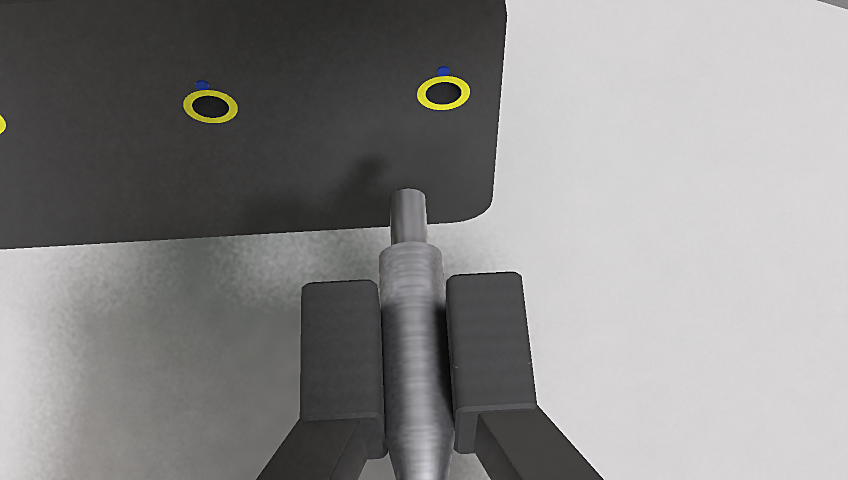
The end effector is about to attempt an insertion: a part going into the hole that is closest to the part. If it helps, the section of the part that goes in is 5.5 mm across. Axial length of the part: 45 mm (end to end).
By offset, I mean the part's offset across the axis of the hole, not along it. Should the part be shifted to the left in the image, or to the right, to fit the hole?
It should be shifted to the right.
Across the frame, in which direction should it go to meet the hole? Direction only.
right
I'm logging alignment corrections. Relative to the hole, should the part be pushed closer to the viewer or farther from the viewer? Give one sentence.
It should be pushed closer to the viewer.
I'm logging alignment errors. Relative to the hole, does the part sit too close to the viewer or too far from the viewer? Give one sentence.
It sits too far from the viewer.
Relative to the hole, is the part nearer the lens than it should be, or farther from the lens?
Farther
